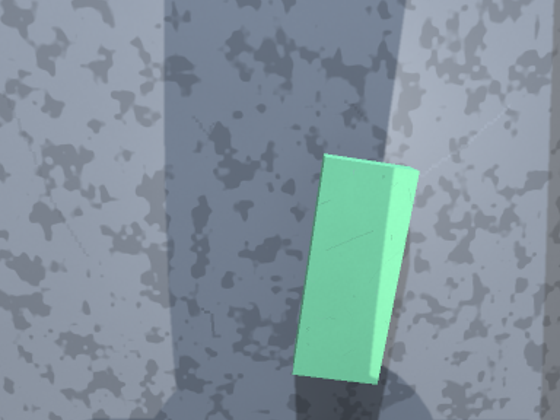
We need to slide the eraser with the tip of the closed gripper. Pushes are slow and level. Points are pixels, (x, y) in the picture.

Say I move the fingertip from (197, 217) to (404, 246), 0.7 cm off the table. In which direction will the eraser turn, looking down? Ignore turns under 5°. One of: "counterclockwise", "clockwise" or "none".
clockwise
